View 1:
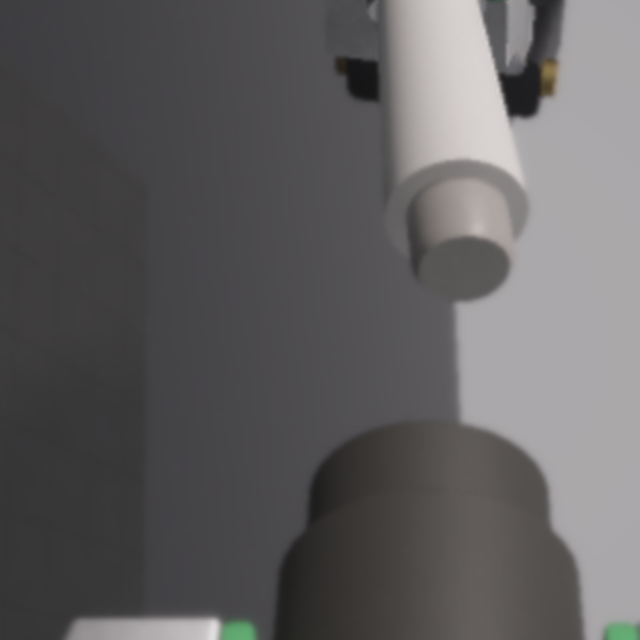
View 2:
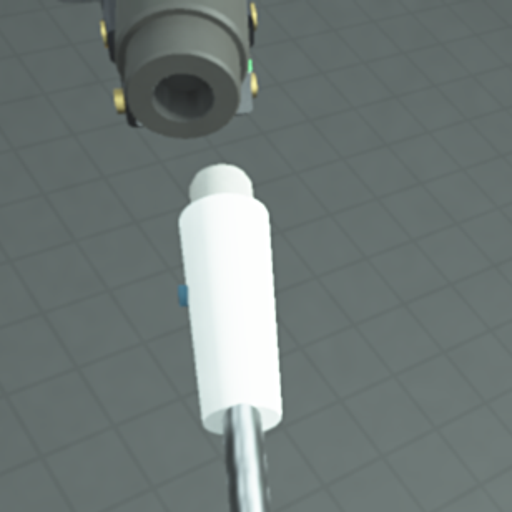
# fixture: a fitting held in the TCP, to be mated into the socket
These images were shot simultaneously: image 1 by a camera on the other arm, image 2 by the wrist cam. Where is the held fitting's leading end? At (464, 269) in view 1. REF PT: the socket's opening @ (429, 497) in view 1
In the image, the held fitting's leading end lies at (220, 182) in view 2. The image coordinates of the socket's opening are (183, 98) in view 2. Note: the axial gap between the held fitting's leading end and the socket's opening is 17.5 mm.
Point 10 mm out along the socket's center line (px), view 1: (429, 389)
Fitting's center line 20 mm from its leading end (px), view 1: (440, 98)
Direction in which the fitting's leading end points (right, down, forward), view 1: [0.08, 0.72, -0.69]
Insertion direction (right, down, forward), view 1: [0.00, 0.70, -0.72]
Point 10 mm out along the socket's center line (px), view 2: (184, 153)
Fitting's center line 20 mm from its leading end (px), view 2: (232, 321)
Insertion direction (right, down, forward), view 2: [-0.06, -0.89, 0.46]
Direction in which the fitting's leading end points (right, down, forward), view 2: [-0.10, -0.92, 0.38]
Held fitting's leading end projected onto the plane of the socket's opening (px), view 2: (216, 82)
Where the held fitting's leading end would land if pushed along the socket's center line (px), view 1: (469, 450)
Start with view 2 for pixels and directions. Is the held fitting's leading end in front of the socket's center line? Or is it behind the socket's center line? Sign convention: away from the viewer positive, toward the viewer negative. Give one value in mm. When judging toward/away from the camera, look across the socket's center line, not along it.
-3
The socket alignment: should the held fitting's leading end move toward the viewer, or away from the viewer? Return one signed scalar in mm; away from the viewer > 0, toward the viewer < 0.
3
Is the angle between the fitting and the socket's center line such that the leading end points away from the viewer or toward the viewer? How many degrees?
Toward, 5°
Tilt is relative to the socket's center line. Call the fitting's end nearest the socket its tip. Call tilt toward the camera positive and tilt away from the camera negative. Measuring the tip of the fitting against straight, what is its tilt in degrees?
+5°
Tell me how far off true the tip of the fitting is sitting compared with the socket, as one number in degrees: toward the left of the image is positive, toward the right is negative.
3°
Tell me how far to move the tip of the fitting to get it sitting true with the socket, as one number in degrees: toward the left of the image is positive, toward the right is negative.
-3°
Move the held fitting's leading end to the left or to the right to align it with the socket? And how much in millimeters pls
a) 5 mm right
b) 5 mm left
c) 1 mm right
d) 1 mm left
b
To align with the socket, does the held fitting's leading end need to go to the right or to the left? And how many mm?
Left, 5 mm
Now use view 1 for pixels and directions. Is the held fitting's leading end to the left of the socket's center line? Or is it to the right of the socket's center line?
Right
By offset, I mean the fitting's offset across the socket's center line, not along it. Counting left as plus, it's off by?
-3 mm
